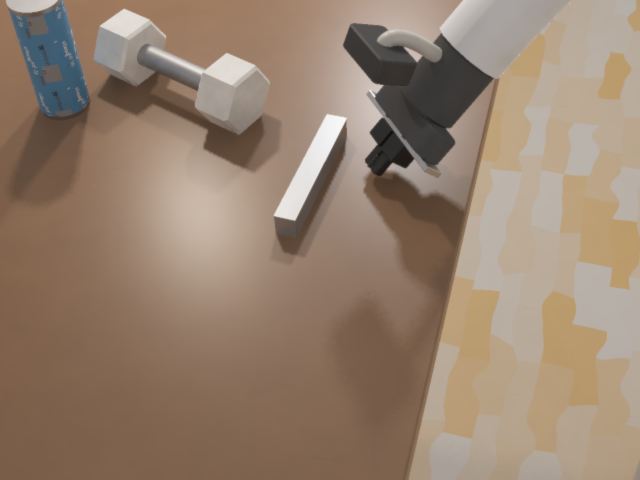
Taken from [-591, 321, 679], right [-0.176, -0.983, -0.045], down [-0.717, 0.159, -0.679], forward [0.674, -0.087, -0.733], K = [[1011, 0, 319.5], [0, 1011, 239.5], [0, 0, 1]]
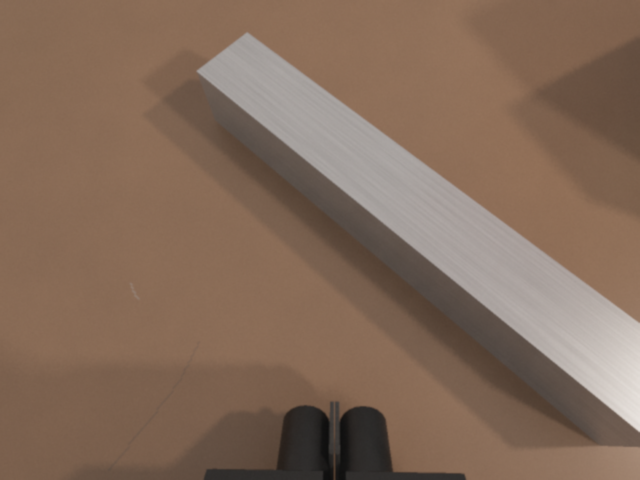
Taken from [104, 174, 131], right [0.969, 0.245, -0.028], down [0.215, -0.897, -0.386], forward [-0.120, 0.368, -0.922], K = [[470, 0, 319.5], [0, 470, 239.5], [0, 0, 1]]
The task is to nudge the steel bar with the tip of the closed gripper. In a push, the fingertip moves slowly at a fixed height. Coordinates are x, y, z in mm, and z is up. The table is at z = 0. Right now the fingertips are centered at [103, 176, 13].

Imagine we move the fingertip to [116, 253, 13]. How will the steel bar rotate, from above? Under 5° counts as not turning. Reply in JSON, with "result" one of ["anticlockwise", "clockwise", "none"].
{"result": "anticlockwise"}
